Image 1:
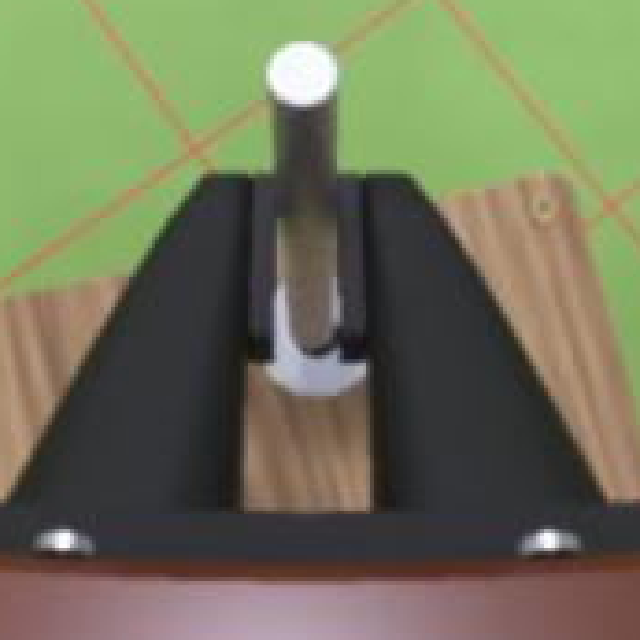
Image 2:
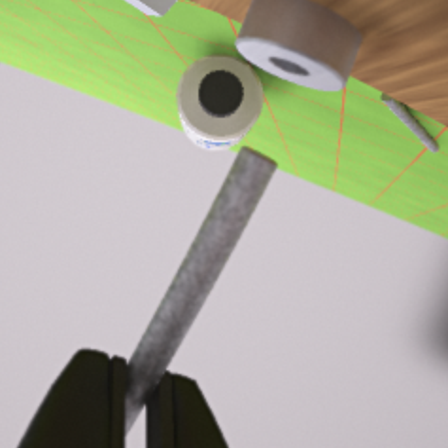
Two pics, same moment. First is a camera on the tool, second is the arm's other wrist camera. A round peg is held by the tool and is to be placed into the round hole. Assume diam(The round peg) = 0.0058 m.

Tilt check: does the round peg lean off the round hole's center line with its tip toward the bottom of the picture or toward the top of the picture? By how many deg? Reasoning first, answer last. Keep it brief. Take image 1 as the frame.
Tip at (310, 327)
50 mm back along its center line: (305, 171)
If it were straight, that would be at (310, 276)
The difference has a component of 106.9 px toward the top of the picture
At about 10.69 px/mm, that's 106.9 / 10.69 = 10.0 mm
Its rear end leans asin(10.0 / 50) = 12° that way, so its tip points toward the bottom of the picture
So: down, 12°

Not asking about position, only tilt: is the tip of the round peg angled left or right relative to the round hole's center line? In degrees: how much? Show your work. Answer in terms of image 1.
Tip at (310, 327)
50 mm back along its center line: (305, 171)
If it were straight, that would be at (310, 276)
The difference has a component of 4.1 px left
At about 10.94 px/mm, that's 4.1 / 10.94 = 0.4 mm
Its rear end leans asin(0.4 / 50) = 0° that way
So: 0°

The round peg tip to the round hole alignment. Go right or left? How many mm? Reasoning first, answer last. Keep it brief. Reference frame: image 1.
Tip at (310, 327), round hole at (316, 335)
Gap along the axis ≈ 13.0 mm
Pushed straight in, it lands at (311, 336)
Its miss has a component of 5.8 px left
Scale that way ≈ 7.42 px/mm
Offset = 5.8 / 7.42 = 0.8 mm
So: right, 0.8 mm

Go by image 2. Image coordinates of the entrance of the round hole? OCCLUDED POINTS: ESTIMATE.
(289, 67)

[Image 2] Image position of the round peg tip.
(260, 154)

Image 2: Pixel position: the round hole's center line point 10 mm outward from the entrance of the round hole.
(263, 131)

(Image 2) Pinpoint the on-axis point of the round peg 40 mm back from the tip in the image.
(138, 380)

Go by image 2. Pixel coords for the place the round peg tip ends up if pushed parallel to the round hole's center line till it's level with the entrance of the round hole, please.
(293, 69)
